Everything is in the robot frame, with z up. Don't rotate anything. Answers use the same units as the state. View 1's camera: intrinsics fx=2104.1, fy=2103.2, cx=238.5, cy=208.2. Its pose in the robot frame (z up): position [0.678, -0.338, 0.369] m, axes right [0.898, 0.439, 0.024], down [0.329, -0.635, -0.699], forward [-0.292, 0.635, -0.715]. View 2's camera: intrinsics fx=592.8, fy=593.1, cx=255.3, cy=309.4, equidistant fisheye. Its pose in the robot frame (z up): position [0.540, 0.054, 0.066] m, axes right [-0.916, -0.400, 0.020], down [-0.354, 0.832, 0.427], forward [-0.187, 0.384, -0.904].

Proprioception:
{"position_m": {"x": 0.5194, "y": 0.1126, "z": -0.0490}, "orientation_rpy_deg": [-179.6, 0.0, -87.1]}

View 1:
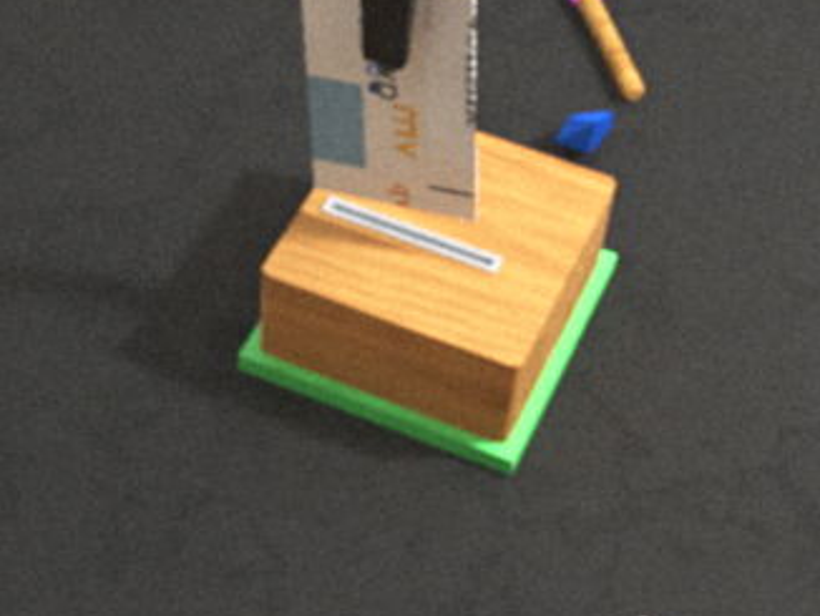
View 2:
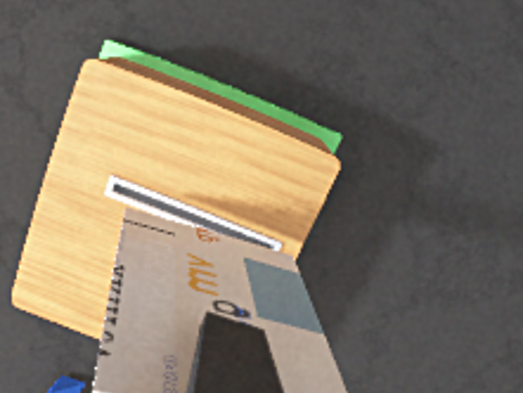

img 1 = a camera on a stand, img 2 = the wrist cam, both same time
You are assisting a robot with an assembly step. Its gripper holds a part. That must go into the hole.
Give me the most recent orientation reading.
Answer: [-179.6, 0.0, -87.1]

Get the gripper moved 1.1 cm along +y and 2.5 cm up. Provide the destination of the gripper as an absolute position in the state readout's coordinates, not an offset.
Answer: {"x": 0.5194, "y": 0.1236, "z": -0.0240}

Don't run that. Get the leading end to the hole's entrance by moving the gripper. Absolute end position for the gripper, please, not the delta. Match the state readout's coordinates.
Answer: {"x": 0.5255, "y": 0.1142, "z": -0.0604}
